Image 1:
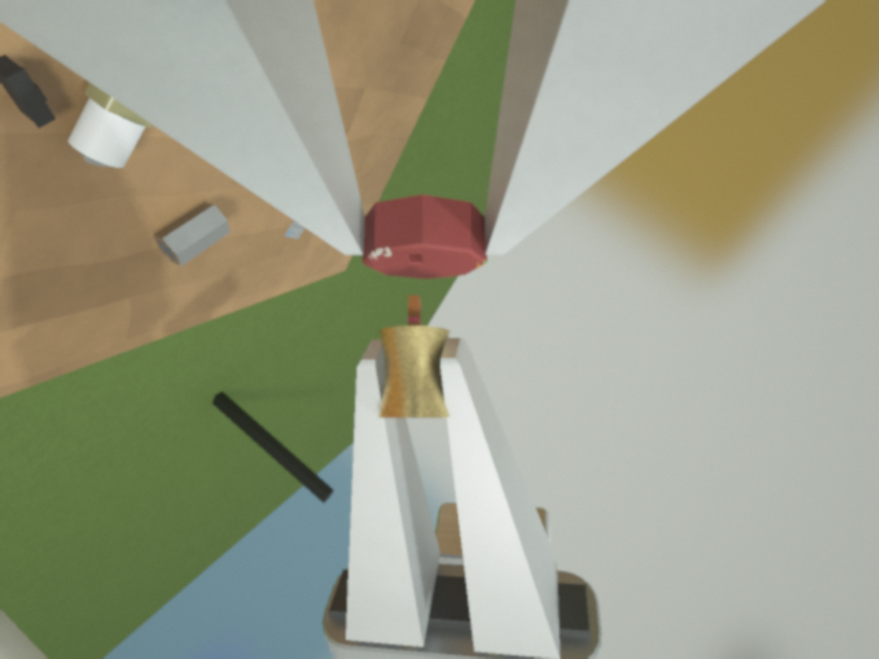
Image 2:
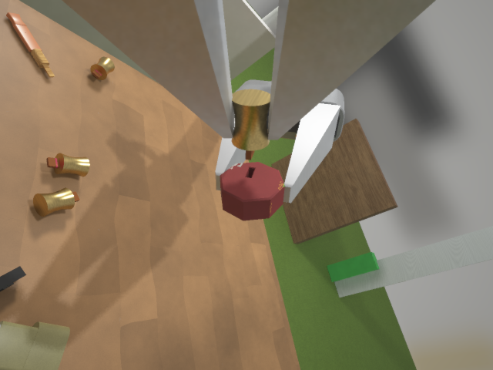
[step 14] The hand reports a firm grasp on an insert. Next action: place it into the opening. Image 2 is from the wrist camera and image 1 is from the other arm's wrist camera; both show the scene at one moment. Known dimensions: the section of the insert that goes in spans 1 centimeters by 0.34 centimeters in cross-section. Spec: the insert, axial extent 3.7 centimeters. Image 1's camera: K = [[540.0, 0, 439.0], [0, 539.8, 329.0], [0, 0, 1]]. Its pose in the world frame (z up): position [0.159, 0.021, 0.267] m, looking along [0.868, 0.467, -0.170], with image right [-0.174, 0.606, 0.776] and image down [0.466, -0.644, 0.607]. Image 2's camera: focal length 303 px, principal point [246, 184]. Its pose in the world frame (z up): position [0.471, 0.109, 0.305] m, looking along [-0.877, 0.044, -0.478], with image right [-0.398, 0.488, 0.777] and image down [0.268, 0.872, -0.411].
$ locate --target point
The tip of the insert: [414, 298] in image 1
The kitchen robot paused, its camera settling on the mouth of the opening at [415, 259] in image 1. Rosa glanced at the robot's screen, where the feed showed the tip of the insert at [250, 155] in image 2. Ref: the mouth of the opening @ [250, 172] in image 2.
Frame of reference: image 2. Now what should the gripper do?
It's lined up and straight, so slide it straight in.

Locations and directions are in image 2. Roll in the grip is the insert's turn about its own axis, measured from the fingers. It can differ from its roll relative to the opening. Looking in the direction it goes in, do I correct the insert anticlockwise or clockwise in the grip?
anticlockwise

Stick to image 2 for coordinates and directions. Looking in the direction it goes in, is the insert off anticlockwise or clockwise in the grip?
clockwise
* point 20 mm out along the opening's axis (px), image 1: [415, 321]
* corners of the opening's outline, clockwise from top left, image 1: [408, 254], [420, 254], [422, 263], [410, 263]
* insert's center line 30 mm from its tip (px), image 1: [414, 394]
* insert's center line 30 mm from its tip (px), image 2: [251, 109]
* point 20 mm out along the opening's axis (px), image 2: [250, 145]
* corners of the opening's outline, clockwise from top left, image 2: [249, 167], [254, 168], [251, 177], [245, 176]
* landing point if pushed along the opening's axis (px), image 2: [249, 172]
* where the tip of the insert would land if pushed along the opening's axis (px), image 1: [414, 259]
